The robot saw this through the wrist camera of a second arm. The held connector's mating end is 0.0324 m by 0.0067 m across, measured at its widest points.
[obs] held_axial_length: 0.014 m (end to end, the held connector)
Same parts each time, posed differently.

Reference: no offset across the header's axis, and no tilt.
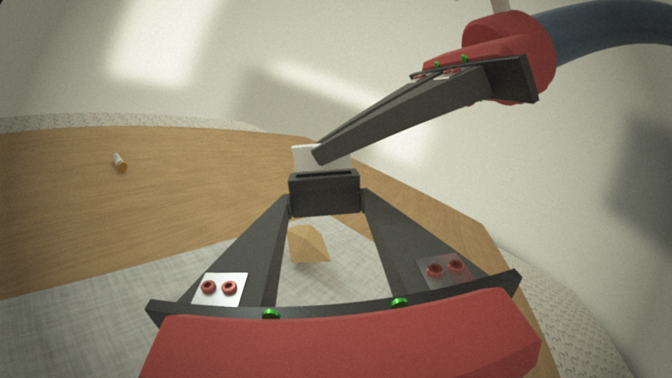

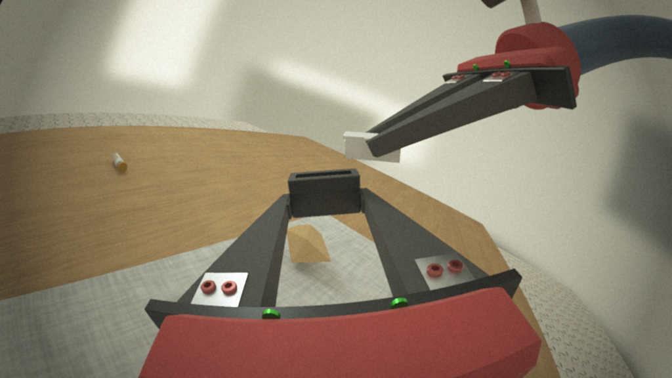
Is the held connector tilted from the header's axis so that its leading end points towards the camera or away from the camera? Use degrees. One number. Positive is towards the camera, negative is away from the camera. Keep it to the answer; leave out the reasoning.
-13
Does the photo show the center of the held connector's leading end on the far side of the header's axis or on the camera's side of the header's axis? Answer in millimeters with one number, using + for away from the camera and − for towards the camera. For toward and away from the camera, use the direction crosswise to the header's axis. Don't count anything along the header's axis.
4.0
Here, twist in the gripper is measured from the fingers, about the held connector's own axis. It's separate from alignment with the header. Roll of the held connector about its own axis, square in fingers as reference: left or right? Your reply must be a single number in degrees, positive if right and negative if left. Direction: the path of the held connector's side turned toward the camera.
-19
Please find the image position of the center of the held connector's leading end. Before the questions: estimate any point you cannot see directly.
(372, 158)
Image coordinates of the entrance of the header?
(323, 174)
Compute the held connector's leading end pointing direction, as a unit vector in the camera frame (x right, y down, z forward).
[0.04, 0.81, 0.58]

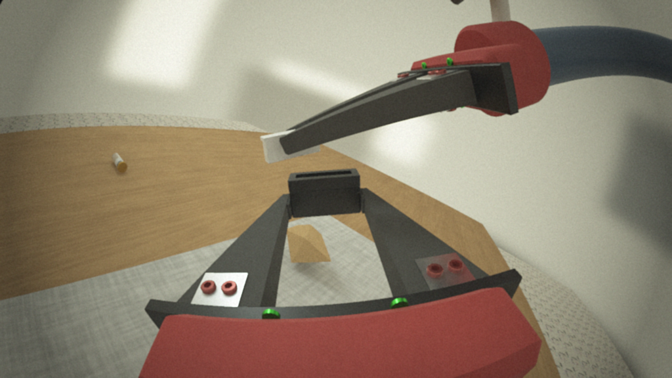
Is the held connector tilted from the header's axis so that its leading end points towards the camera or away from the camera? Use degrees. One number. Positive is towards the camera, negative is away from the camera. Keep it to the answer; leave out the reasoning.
-4
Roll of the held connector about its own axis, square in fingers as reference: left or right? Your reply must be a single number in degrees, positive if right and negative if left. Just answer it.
29
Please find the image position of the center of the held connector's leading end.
(293, 156)
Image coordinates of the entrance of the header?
(323, 174)
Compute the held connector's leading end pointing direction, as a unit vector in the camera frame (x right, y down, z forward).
[0.05, 0.90, 0.44]

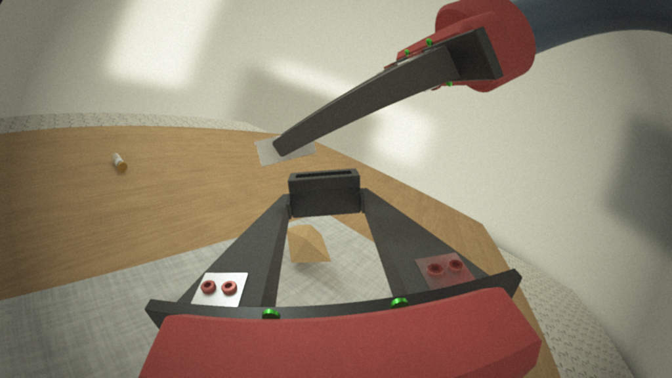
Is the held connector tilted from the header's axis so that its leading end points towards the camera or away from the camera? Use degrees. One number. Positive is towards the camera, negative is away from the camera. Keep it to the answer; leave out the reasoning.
7
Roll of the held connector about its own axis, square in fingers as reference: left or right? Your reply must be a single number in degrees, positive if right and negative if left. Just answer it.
19
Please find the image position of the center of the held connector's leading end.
(288, 159)
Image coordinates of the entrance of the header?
(323, 174)
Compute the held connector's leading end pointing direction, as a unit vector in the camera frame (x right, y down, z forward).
[0.19, 0.94, 0.29]

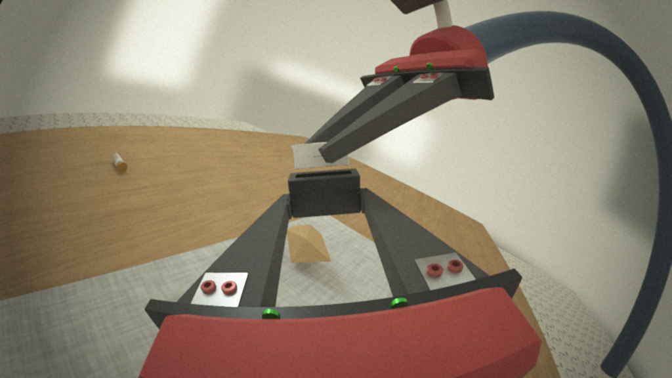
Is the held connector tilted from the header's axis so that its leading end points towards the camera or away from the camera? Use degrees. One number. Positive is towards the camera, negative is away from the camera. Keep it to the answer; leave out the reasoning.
10
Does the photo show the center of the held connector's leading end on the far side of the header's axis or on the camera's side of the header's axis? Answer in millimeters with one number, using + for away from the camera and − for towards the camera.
6.0
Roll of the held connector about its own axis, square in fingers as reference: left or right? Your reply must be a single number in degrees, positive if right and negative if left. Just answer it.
-29
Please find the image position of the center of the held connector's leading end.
(321, 166)
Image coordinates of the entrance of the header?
(323, 174)
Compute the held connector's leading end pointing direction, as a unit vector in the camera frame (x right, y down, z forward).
[0.07, 0.97, 0.22]

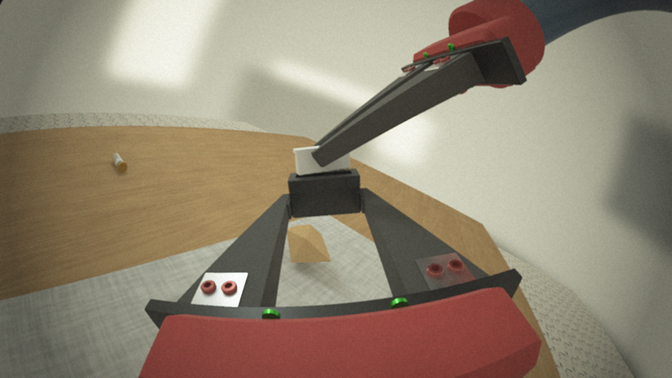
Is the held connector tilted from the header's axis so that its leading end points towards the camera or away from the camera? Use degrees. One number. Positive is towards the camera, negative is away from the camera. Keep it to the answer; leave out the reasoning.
4
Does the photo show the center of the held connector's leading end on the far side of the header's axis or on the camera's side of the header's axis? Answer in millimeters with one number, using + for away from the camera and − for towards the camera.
2.7
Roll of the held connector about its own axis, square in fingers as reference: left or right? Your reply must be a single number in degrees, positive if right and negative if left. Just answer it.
20
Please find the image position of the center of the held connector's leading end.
(323, 170)
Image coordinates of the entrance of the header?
(323, 174)
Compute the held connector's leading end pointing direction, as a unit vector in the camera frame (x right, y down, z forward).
[0.04, 0.95, 0.32]

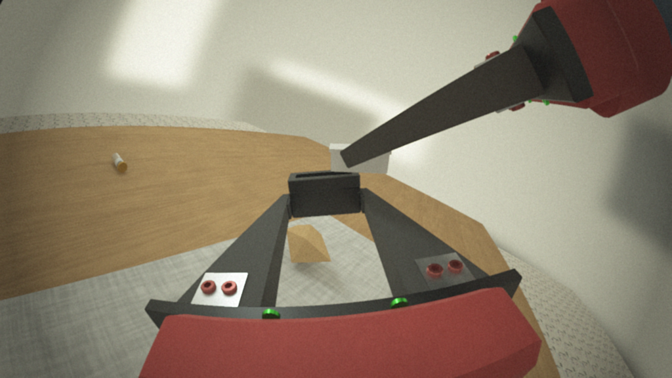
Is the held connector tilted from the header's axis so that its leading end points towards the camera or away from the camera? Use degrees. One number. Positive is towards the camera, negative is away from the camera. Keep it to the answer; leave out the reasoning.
-14
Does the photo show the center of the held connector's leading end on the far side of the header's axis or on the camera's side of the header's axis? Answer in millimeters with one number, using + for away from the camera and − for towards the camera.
-1.7
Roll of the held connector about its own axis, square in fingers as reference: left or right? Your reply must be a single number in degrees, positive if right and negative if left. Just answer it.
30
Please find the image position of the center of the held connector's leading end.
(359, 169)
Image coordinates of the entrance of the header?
(323, 174)
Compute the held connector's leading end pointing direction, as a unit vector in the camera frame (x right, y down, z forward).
[-0.01, 0.80, 0.60]

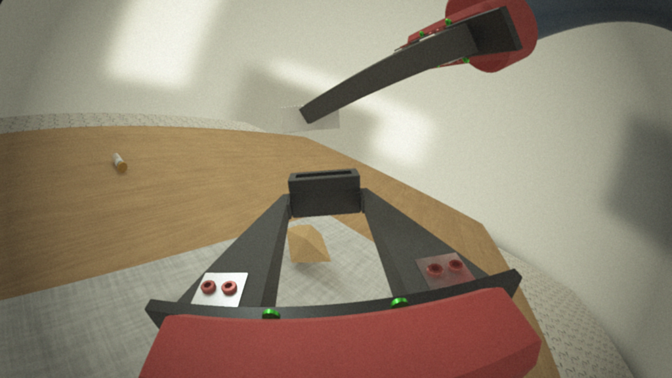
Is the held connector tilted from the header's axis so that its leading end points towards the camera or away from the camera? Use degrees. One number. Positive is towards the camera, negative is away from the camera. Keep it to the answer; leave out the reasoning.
0
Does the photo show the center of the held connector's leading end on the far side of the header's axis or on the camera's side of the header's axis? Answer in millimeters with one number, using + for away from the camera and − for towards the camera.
2.9
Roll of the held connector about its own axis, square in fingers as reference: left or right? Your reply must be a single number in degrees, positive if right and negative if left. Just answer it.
0
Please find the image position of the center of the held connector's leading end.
(311, 129)
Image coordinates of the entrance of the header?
(323, 174)
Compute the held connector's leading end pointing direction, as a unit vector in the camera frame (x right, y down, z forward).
[0.05, 0.92, 0.38]
